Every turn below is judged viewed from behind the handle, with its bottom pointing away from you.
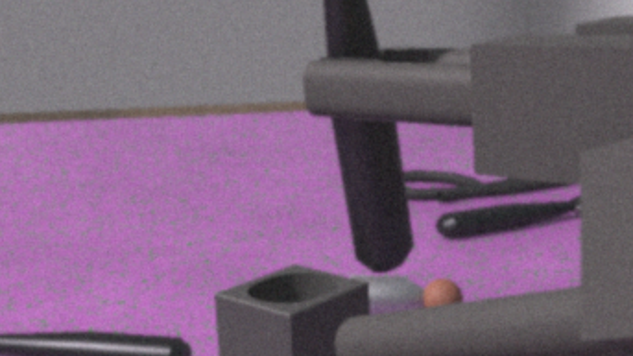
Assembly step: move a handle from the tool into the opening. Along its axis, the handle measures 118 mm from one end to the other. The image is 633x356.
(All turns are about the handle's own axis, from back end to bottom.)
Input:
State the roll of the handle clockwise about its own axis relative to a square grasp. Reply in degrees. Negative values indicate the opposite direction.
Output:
9
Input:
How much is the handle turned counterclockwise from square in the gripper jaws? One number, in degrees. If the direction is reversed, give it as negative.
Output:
-9
